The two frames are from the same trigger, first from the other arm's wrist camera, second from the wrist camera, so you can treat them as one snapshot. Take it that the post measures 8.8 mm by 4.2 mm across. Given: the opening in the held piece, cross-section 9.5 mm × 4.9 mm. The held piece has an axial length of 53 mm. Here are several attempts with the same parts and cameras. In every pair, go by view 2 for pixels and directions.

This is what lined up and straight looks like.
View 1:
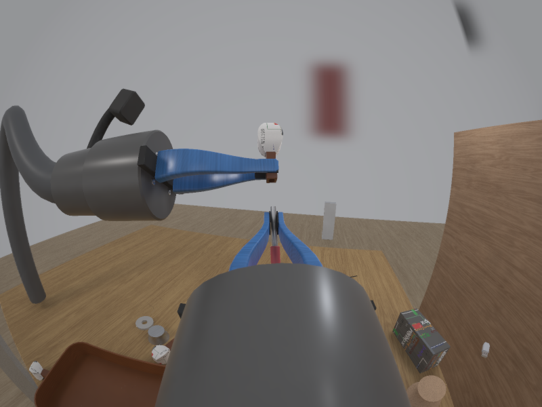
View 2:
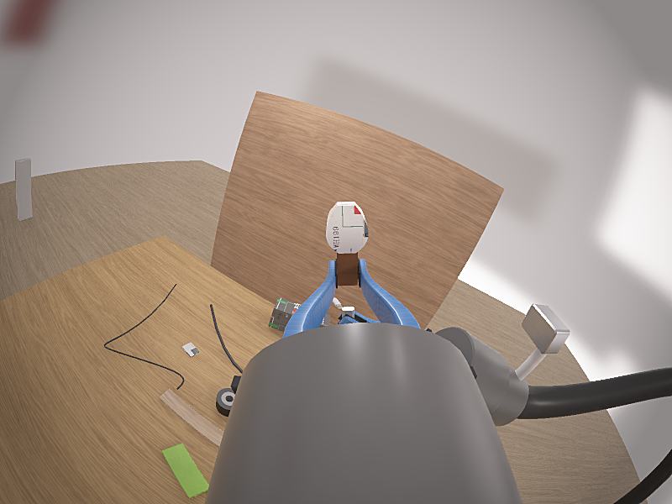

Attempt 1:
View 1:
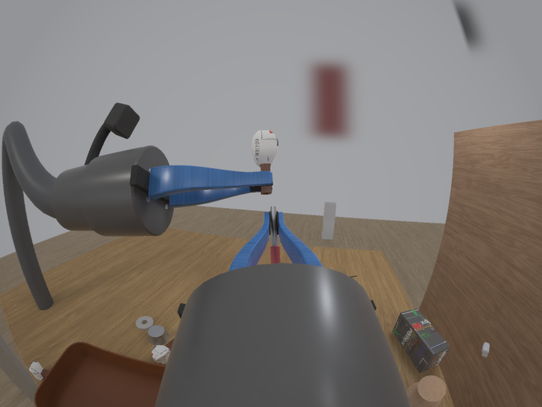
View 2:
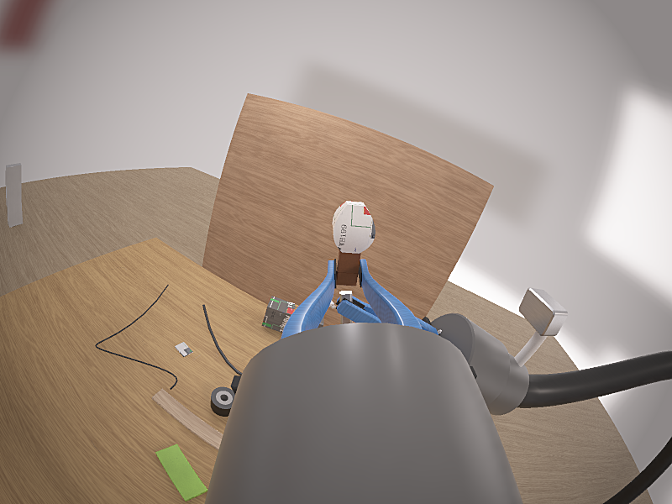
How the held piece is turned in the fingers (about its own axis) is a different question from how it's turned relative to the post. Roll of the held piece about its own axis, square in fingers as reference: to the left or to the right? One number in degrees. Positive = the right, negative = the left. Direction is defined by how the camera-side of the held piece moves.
+2
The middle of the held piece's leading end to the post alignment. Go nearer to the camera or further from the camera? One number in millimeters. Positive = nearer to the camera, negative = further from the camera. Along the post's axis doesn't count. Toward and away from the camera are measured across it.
-4.9
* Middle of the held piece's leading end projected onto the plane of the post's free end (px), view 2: (346, 296)
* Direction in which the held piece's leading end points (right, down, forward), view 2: [-0.09, 0.91, 0.41]

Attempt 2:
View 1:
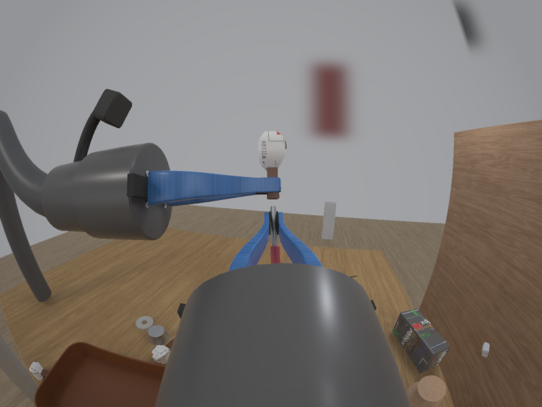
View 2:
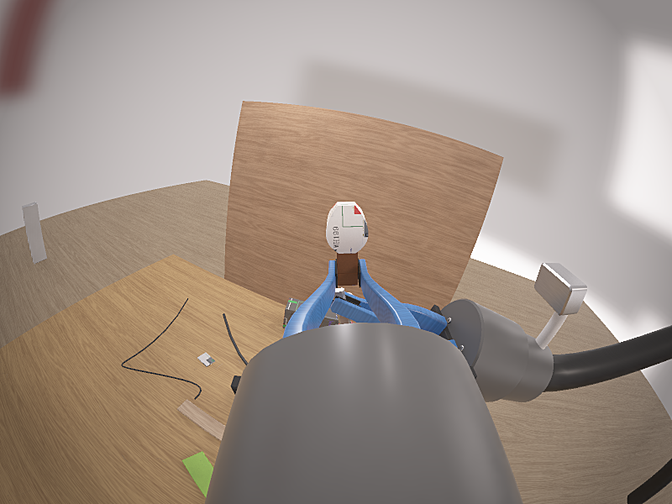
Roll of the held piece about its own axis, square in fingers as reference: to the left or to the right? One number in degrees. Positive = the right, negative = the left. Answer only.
0
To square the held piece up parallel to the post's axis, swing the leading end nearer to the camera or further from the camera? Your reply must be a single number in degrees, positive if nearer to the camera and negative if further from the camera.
+1
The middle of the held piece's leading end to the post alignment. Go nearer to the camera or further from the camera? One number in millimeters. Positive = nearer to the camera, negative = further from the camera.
-1.0
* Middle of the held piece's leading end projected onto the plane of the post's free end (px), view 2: (348, 288)
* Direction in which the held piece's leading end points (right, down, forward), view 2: [0.04, 0.90, 0.43]

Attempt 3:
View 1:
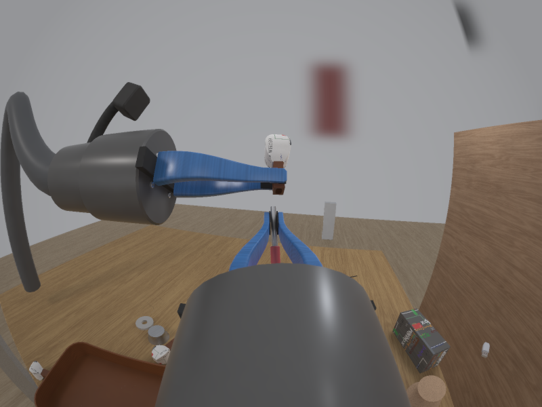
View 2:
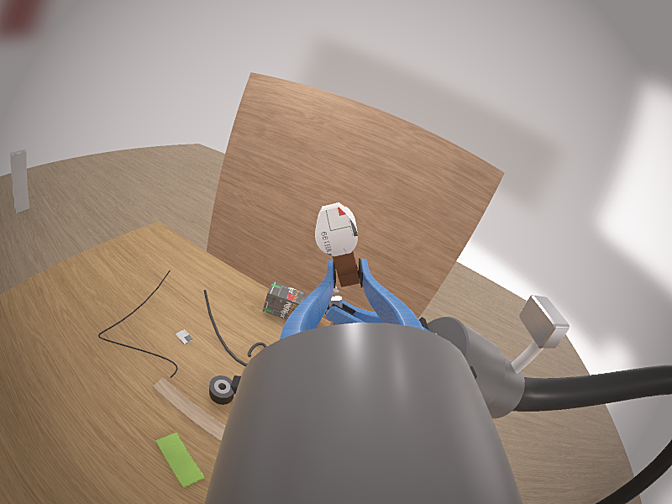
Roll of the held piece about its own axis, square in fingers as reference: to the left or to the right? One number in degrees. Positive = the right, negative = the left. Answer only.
0
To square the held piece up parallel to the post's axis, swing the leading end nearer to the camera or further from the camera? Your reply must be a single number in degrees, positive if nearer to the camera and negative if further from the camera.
-2
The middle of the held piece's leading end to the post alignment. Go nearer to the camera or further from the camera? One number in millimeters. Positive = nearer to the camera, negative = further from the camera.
+4.1
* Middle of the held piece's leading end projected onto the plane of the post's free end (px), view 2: (350, 294)
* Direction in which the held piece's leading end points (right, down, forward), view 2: [0.24, 0.86, 0.44]

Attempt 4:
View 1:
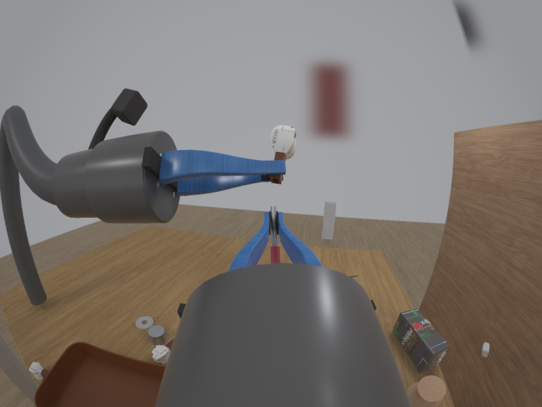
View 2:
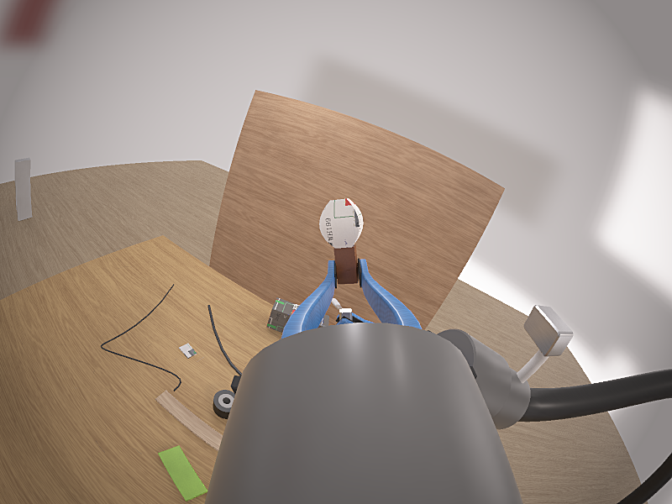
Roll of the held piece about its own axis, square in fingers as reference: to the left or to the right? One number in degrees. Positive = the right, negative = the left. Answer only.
-11
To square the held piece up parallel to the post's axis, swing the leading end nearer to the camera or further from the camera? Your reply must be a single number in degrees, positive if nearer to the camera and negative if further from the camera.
-15
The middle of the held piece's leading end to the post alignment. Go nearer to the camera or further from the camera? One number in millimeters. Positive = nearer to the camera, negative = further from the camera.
+2.9
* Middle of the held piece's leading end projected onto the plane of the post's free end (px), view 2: (349, 307)
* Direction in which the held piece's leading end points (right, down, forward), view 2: [0.11, 0.98, 0.18]

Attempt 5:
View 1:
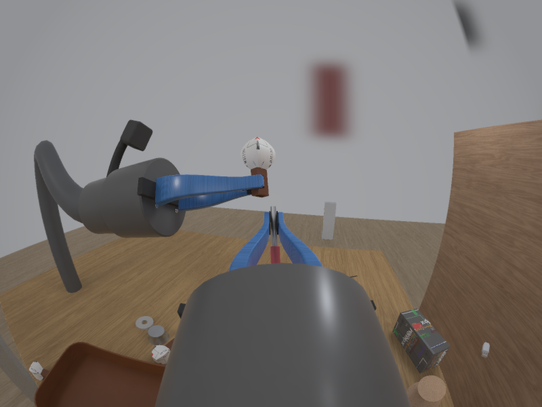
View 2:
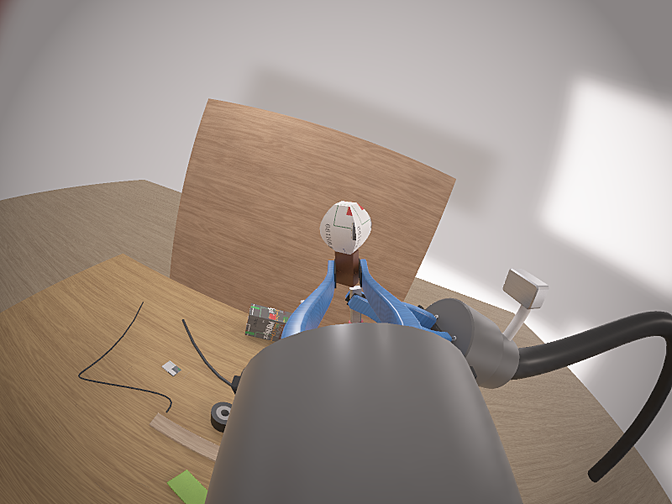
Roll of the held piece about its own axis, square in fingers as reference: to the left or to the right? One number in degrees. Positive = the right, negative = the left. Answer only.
-31
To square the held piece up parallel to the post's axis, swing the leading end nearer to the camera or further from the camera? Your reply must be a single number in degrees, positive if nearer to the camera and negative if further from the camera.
+1
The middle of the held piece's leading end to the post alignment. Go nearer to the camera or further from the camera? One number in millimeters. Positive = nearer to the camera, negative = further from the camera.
-11.3
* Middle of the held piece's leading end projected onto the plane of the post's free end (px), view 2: (347, 296)
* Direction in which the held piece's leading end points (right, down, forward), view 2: [0.04, 0.90, 0.43]
